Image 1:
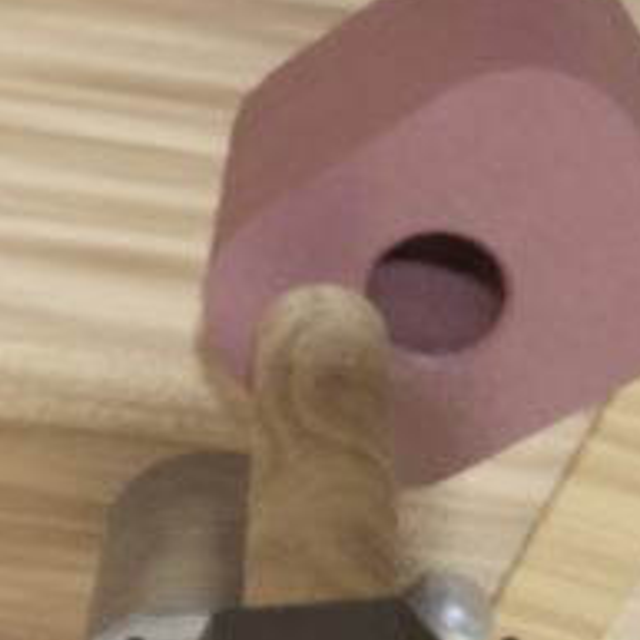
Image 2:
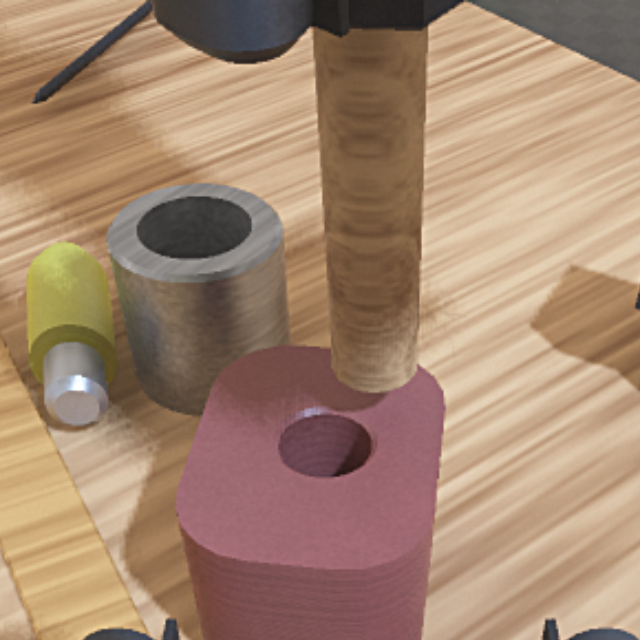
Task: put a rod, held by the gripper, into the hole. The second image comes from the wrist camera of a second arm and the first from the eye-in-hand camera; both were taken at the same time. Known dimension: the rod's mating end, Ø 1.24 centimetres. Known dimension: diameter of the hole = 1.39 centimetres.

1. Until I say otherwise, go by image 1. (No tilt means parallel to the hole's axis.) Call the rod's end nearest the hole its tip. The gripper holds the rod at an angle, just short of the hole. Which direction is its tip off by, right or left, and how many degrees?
Left, 2 degrees

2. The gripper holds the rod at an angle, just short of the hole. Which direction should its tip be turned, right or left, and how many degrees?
Right, 2 degrees

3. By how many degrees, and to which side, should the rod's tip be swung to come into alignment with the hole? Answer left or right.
2 degrees, right

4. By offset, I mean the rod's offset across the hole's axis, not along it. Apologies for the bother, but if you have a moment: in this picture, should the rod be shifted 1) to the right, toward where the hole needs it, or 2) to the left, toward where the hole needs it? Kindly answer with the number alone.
1

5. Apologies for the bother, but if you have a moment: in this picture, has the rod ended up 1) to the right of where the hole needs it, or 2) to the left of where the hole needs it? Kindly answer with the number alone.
2
